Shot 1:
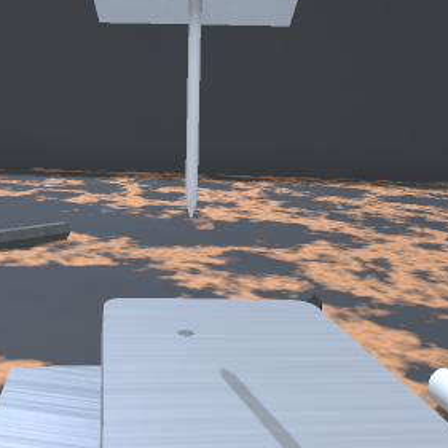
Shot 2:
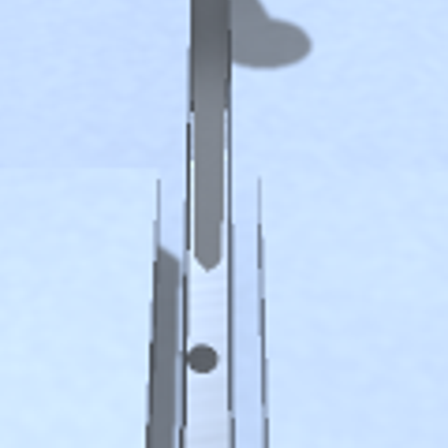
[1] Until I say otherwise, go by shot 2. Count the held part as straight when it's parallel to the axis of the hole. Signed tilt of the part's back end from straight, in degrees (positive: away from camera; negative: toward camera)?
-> -5°

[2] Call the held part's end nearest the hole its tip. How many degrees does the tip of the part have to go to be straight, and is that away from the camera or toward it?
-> 5°, toward the camera

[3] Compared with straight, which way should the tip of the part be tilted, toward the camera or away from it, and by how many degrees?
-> Toward the camera, 5°

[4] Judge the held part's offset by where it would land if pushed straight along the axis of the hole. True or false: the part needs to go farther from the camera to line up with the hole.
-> True

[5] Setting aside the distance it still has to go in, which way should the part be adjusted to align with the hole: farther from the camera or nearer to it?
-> Farther

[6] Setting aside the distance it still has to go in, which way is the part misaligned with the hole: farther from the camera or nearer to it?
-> Nearer

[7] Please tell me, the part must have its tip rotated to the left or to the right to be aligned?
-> To the left.
